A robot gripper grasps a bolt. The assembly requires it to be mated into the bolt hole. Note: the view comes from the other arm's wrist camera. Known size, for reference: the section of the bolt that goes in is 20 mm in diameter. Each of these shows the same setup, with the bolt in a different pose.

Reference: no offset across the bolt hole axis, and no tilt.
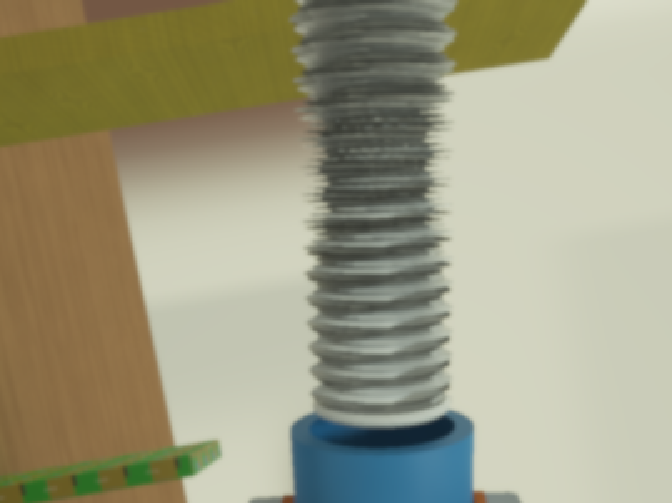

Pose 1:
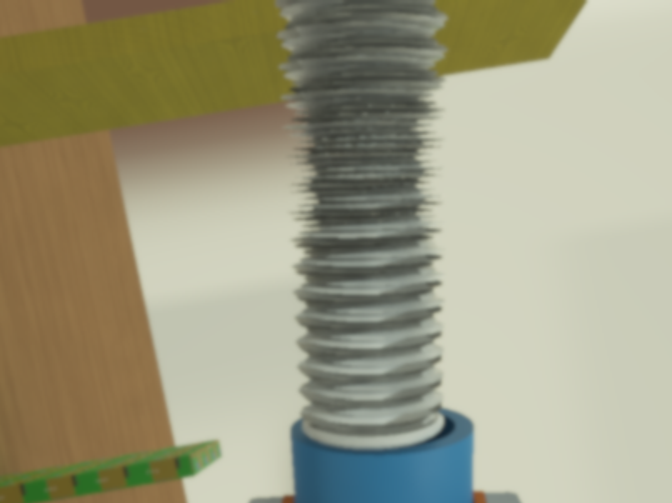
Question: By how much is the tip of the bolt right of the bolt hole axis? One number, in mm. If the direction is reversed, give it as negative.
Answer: -1.3
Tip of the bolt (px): (372, 428)
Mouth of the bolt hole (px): (382, 425)
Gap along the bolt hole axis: 0.5 mm

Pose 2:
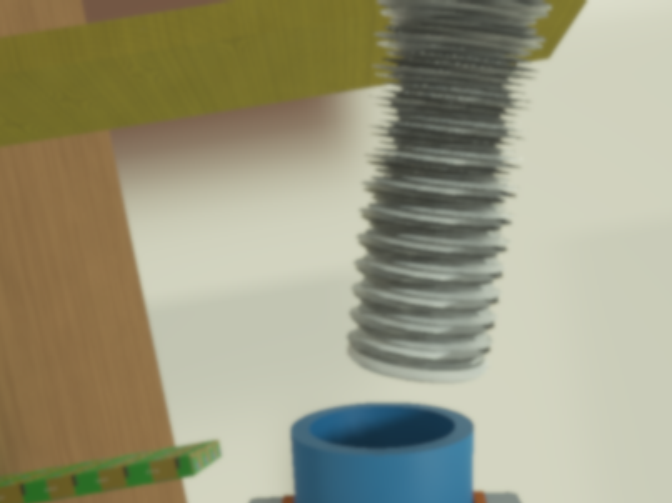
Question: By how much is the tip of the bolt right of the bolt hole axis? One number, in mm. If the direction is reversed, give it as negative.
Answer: 4.9
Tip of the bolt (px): (416, 362)
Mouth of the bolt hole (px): (382, 425)
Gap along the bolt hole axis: 9.2 mm

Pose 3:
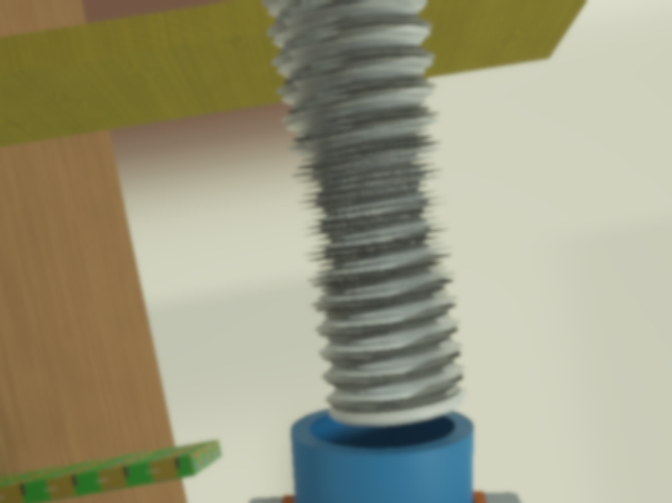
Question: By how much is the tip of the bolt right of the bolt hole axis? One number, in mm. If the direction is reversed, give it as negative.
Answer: 2.2
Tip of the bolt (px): (397, 407)
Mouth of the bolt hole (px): (382, 425)
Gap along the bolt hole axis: 2.7 mm

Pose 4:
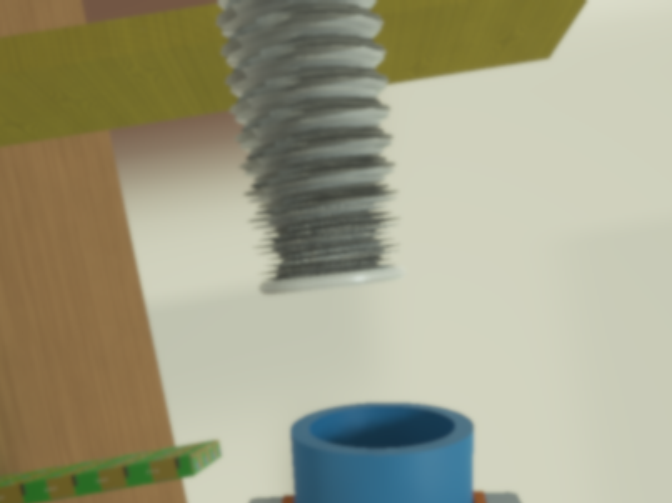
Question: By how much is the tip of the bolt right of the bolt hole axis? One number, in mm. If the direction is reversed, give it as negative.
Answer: -6.0
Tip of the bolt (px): (333, 286)
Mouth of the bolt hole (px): (382, 425)
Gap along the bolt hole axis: 19.4 mm

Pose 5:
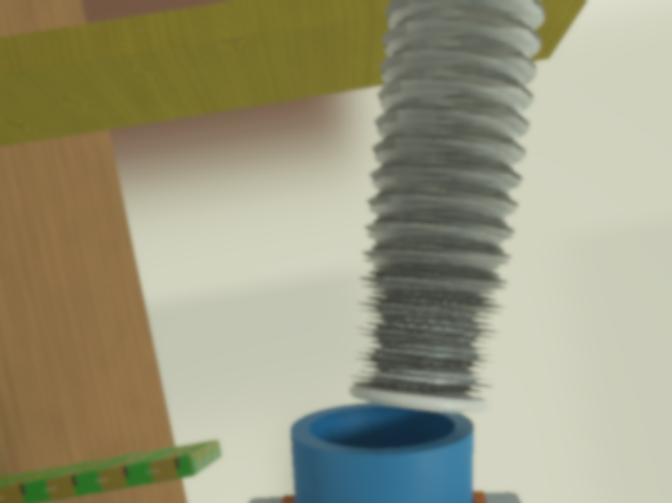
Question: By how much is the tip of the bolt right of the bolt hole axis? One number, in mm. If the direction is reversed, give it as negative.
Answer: 5.1
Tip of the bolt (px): (418, 404)
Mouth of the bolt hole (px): (382, 425)
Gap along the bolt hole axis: 4.0 mm

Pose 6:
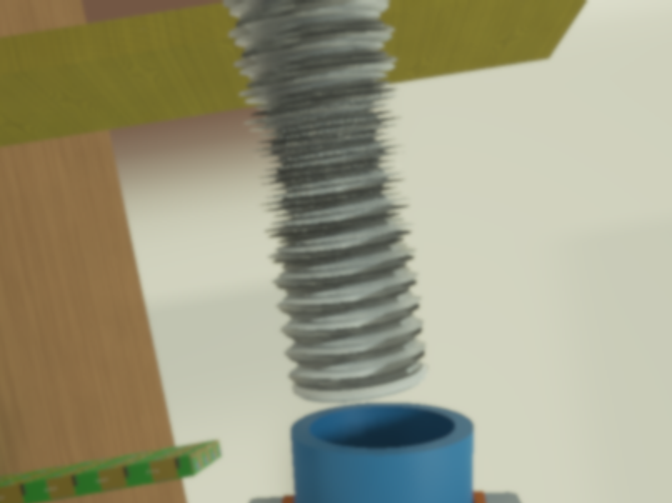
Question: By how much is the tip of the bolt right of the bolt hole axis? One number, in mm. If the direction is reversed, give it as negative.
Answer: -2.9
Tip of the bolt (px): (360, 383)
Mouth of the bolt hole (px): (382, 425)
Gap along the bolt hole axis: 5.6 mm

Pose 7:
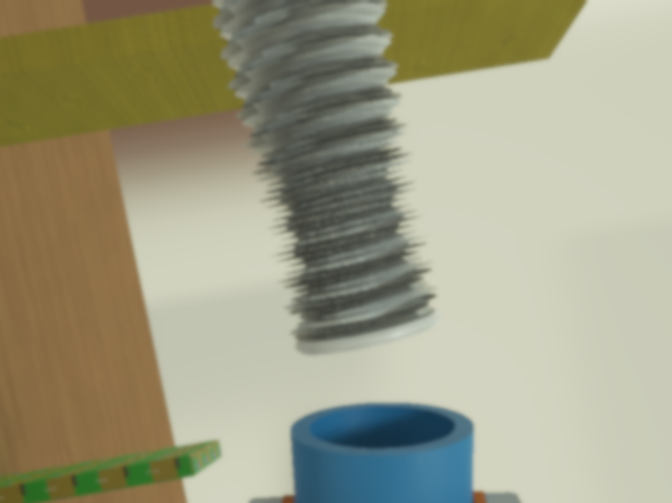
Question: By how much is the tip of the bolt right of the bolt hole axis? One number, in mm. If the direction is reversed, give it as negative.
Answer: -1.4
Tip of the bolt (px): (369, 336)
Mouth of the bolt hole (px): (382, 425)
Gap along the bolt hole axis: 13.5 mm
